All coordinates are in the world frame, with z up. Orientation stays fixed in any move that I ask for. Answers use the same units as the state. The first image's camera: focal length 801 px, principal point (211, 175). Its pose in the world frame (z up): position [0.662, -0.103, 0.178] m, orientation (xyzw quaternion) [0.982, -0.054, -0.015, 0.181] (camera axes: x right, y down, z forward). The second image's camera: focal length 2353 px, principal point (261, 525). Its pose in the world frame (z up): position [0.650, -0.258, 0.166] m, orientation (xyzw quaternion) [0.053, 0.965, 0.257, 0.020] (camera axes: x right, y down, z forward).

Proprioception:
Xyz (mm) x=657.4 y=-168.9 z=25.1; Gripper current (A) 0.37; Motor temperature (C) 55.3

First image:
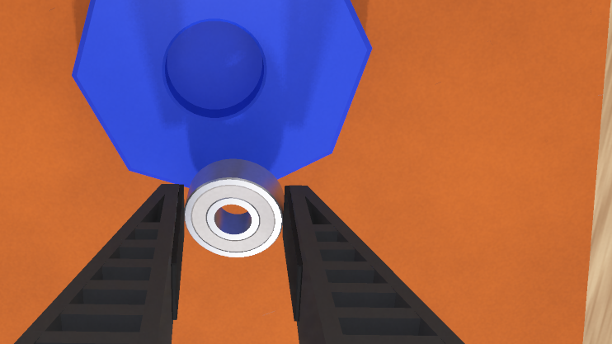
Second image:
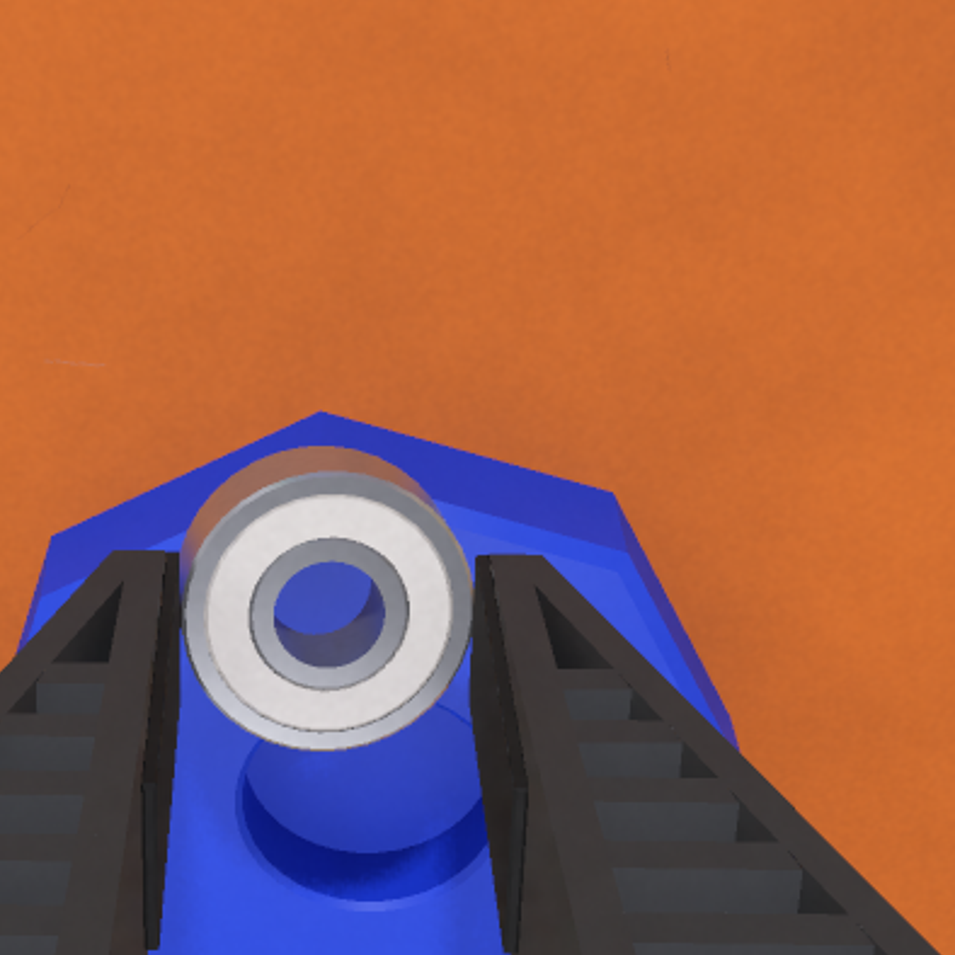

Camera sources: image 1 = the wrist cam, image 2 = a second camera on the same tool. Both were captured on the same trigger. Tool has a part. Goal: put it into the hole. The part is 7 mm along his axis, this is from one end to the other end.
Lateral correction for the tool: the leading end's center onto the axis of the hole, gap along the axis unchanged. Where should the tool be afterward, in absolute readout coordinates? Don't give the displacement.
x=655.6 y=-142.5 z=25.1
